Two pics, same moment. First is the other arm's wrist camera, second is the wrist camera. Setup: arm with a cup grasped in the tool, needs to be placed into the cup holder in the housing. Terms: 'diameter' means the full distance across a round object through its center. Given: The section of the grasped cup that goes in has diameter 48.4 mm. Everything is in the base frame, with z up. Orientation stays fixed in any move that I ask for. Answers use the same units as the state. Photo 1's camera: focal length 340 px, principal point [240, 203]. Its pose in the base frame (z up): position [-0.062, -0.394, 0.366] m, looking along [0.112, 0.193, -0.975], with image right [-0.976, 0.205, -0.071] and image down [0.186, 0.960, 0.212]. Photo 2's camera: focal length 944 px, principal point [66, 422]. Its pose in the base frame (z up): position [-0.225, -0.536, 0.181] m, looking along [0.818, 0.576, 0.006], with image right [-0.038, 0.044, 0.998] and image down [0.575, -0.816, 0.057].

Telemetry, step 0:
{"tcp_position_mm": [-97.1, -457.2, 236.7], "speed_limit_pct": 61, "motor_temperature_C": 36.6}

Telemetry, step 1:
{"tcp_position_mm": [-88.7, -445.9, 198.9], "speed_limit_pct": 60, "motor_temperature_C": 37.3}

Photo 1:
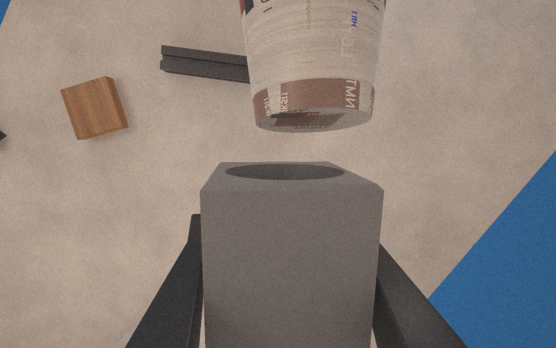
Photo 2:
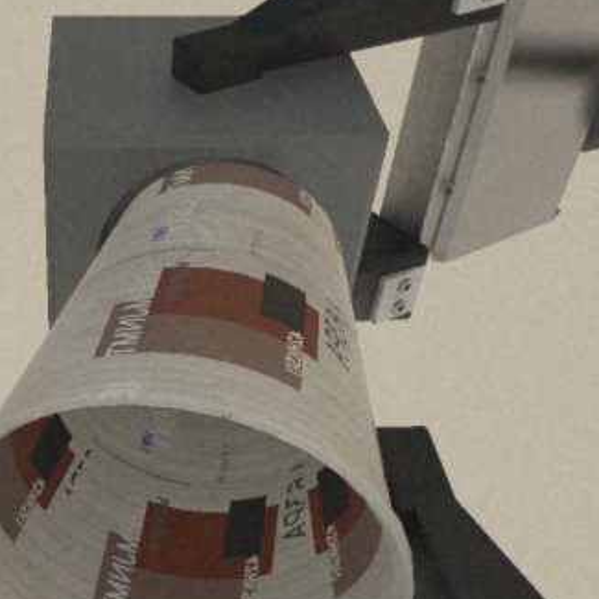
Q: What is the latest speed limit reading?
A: 60%

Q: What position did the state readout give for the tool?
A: [-88.7, -445.9, 198.9]

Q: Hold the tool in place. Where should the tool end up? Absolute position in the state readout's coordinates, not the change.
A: [-88.7, -445.9, 198.9]
